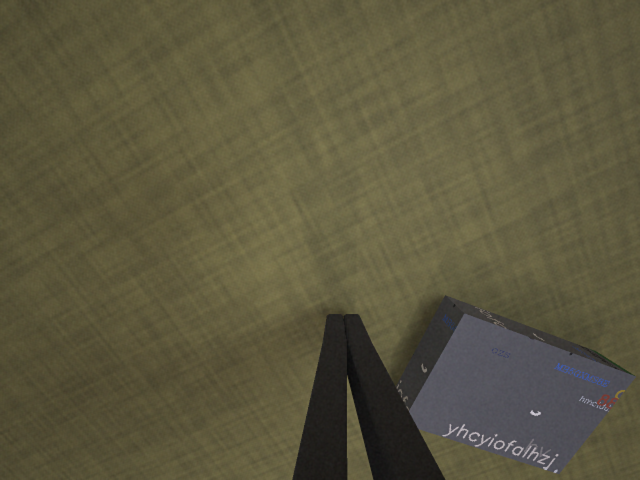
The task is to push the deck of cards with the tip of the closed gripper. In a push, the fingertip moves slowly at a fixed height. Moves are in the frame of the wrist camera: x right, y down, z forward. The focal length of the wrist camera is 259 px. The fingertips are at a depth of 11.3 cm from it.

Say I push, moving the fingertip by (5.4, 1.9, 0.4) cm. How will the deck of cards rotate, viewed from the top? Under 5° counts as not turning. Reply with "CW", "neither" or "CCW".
neither
